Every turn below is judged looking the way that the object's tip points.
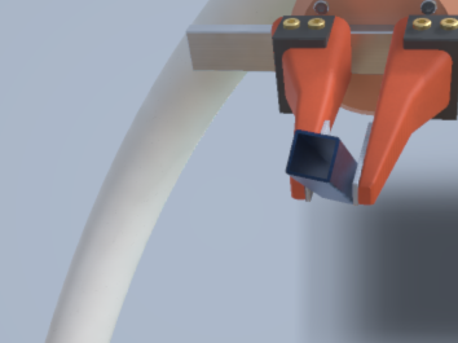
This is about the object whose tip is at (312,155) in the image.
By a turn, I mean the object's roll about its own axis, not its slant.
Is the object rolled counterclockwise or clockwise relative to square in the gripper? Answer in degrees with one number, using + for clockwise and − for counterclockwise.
-8
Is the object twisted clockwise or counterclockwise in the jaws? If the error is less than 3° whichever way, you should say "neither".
counterclockwise
